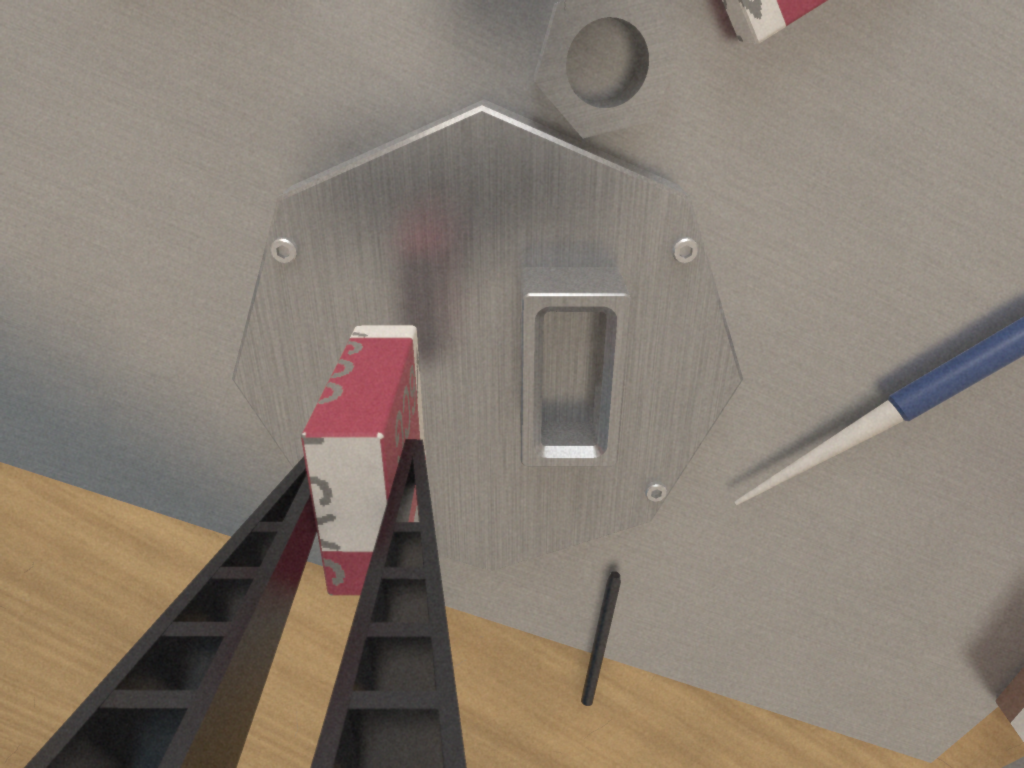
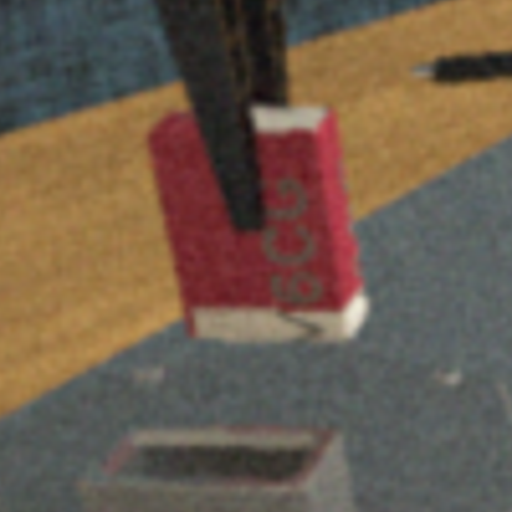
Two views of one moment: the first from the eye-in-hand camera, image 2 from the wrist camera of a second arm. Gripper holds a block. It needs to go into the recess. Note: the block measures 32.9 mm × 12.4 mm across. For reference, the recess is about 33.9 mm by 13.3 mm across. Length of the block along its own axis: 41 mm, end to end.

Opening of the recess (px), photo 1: (572, 386)
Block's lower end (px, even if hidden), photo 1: (392, 396)
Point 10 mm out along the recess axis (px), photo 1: (576, 409)
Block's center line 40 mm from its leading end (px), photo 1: (353, 518)
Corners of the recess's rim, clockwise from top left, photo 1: (544, 315), (608, 315), (598, 450), (541, 450)
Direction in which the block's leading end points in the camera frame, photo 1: [0.00, -0.47, 0.88]
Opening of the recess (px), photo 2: (209, 454)
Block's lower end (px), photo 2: (278, 326)
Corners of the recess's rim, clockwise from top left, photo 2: (136, 434), (310, 438), (287, 475), (108, 470)
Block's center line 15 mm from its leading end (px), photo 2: (264, 253)
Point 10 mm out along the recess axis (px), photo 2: (199, 404)
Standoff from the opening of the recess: 7 mm
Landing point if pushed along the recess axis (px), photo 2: (284, 357)
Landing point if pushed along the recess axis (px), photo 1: (397, 381)

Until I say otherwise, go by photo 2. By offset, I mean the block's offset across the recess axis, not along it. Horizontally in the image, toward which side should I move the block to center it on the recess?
The left.

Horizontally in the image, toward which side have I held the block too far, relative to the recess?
The right.

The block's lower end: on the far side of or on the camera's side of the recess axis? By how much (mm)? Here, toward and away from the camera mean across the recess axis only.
Far side, 35 mm

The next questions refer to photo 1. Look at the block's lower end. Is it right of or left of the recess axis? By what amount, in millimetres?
Left, 39 mm
